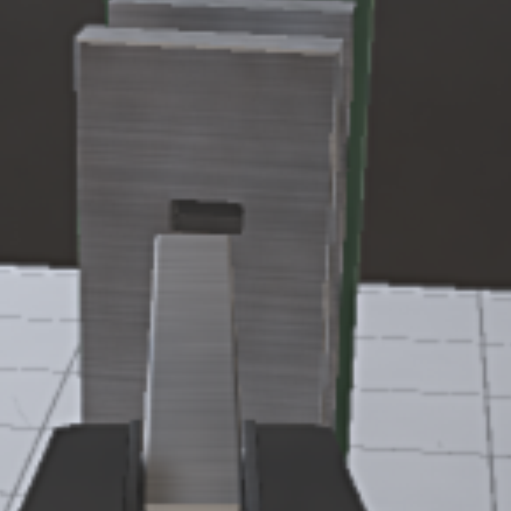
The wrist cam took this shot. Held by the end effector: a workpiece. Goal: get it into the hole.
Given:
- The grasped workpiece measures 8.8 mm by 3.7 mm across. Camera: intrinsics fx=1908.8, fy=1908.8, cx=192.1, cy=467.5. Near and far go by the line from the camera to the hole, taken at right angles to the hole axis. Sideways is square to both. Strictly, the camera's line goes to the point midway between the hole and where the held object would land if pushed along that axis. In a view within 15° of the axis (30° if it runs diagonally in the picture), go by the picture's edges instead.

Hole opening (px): (206, 217)
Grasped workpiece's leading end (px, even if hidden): (192, 247)
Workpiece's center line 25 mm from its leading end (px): (192, 321)
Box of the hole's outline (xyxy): [168, 198, 244, 235]
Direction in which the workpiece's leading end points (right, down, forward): [0.00, -0.42, 0.91]
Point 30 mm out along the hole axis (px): (167, 302)
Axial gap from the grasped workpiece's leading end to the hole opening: 11.1 mm
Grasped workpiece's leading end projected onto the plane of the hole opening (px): (205, 217)
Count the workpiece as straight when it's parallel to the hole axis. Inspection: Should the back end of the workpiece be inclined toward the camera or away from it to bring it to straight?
The back end should be inclined 4° away from the camera.
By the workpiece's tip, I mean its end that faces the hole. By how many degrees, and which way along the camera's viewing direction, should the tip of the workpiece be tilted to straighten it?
4° toward the camera
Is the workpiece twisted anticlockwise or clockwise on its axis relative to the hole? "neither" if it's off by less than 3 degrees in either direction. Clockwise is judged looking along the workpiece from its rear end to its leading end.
neither
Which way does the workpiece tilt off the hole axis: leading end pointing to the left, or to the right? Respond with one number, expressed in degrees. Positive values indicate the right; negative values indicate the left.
-8
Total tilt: 9 degrees
